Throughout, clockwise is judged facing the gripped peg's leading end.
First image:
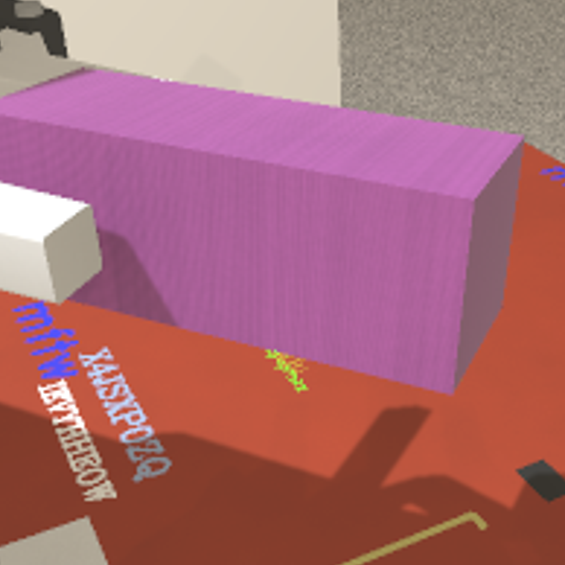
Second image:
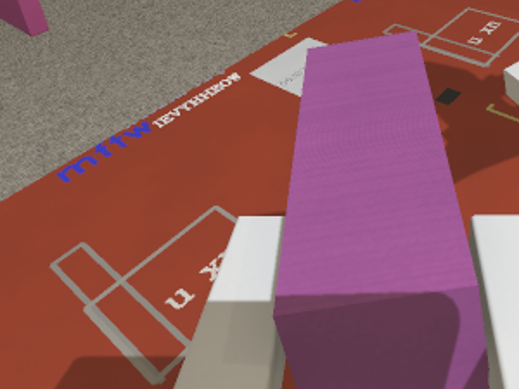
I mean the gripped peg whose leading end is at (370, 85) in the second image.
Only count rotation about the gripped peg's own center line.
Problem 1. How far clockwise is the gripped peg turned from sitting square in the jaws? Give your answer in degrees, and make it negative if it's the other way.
9
